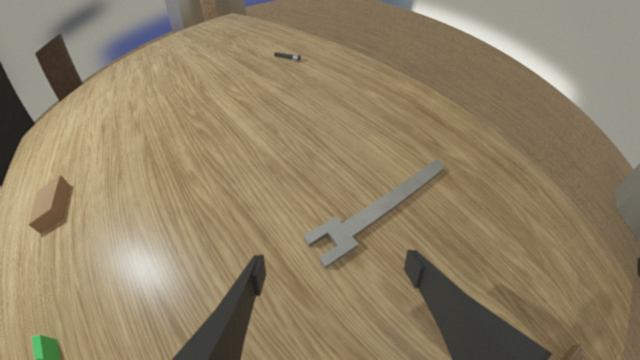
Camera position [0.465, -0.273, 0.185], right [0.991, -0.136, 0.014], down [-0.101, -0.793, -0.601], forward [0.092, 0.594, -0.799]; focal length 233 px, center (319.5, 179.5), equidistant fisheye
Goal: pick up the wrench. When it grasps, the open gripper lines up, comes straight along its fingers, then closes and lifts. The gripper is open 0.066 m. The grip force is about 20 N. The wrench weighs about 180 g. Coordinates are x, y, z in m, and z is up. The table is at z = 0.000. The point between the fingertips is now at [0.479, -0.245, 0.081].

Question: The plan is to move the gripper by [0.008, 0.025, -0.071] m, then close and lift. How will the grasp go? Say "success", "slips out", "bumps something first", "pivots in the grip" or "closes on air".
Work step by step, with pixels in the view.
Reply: Open fingertips: [292, 258] and [376, 255]
Their height above the table: 0.009 m
Way in: clear.
The fingers overlap it by 0.004 m from their tips.
They meet a corner or a slope.
That's too steep for friction to hold.
Answer: slips out

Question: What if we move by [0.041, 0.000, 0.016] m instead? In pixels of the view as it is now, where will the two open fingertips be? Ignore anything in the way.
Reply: [358, 242] and [485, 229]

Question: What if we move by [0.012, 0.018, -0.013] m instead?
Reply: [291, 237] and [408, 232]
